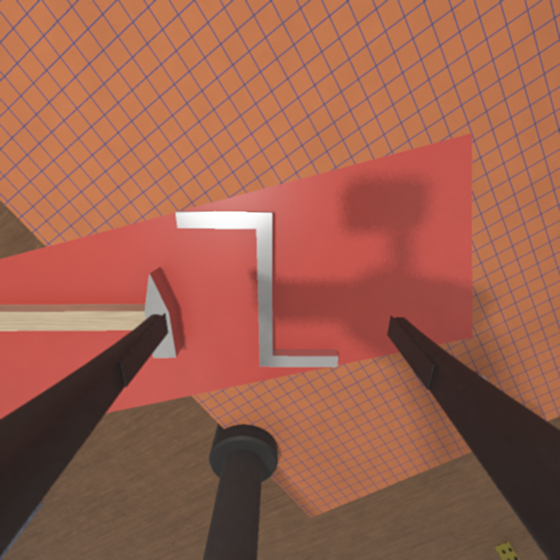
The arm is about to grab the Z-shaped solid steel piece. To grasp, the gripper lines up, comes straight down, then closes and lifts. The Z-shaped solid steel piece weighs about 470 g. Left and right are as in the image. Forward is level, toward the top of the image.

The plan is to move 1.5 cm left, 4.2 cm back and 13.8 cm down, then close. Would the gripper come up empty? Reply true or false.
false
